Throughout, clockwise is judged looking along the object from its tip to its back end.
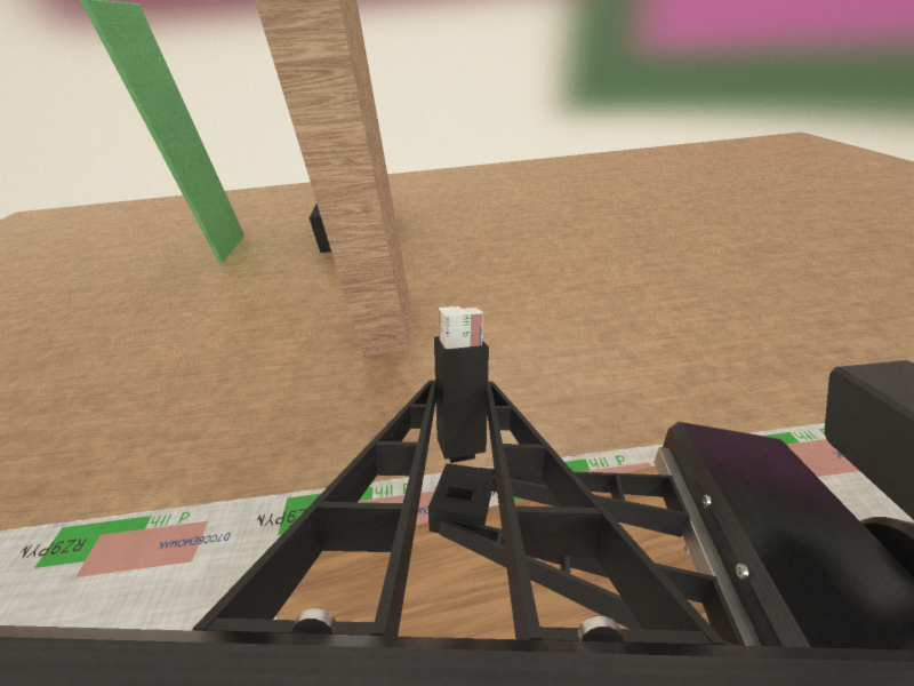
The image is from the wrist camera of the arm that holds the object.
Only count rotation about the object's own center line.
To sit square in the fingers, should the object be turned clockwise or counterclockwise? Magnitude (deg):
counterclockwise, 16.0 degrees
